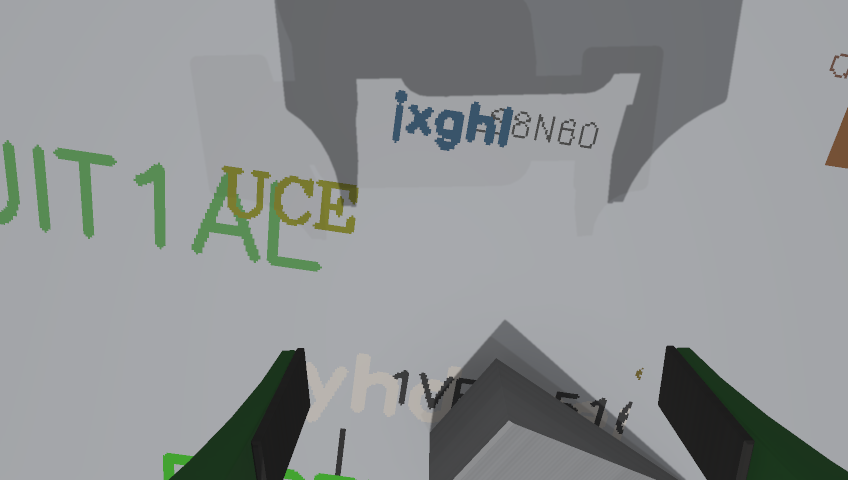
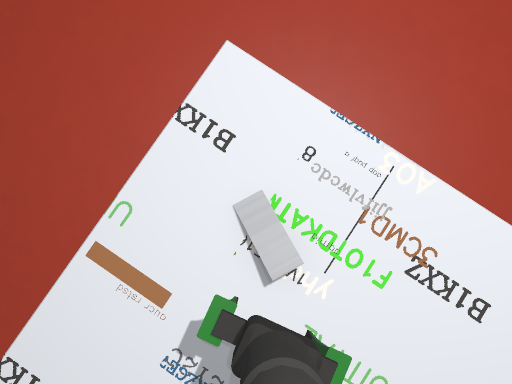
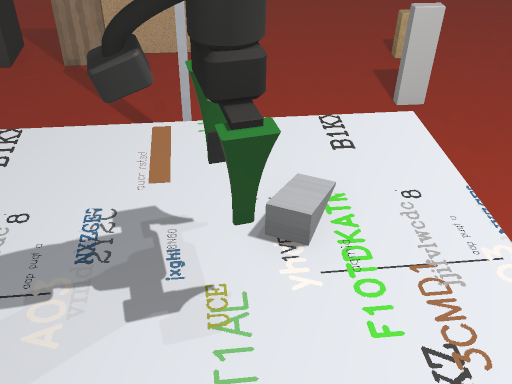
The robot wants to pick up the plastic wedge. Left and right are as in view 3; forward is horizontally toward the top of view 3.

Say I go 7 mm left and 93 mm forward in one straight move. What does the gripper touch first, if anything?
Nothing
